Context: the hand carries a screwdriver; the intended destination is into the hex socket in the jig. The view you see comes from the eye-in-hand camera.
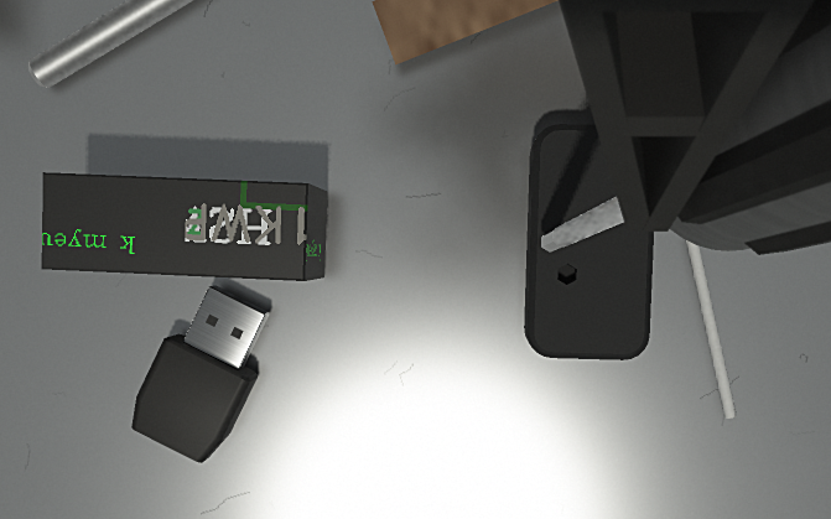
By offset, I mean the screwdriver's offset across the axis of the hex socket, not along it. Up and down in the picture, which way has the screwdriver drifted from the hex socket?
Up

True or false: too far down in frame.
False

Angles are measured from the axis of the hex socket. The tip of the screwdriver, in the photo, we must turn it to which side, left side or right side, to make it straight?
right

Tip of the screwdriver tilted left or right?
Left

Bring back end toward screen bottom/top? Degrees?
Toward screen bottom, 5.2°

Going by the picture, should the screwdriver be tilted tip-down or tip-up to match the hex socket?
tip-up

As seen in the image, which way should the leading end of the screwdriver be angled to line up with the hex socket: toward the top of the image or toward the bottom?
top

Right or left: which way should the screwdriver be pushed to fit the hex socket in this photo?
It should be pushed to the right.
